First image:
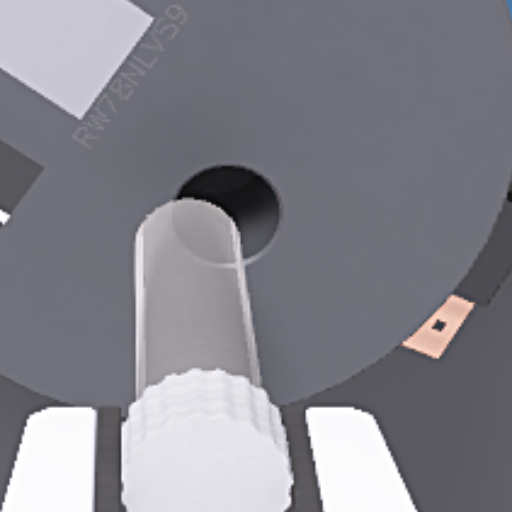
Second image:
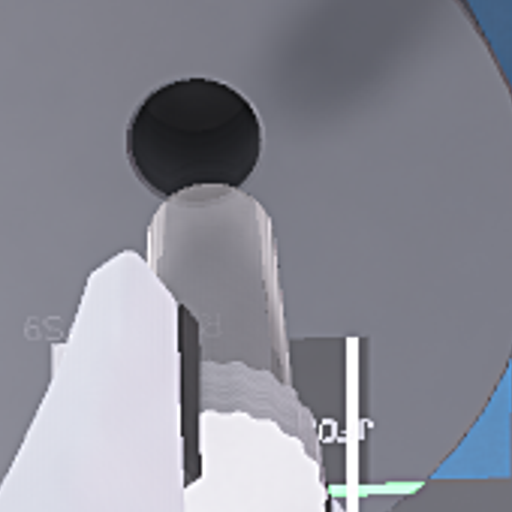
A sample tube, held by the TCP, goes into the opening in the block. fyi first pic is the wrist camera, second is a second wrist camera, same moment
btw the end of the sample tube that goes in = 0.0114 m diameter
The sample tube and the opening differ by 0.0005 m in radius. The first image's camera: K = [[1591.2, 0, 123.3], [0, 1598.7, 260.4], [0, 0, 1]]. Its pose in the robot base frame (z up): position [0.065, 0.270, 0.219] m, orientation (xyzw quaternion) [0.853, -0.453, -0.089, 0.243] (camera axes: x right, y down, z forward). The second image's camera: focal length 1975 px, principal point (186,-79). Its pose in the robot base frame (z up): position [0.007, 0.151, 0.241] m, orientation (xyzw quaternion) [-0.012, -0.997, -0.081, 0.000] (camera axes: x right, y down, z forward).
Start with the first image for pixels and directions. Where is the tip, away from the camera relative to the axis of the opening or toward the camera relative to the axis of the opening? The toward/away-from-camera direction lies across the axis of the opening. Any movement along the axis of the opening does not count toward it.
toward
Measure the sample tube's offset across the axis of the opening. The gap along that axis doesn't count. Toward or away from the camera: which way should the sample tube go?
Away from the camera
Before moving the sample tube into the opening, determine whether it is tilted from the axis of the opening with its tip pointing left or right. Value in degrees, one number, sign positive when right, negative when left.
0
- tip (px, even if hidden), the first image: (187,243)
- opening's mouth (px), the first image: (226,217)
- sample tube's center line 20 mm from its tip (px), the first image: (194,336)
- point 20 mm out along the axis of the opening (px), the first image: (237,301)
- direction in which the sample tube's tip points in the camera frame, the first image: [0.00, -0.46, 0.89]
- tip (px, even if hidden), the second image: (210,238)
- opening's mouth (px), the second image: (196,142)
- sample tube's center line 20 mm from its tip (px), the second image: (214,338)
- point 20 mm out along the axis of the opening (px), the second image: (198,225)
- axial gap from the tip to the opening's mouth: 0.0108 m
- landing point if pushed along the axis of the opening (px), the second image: (208,193)
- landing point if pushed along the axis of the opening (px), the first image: (184,200)
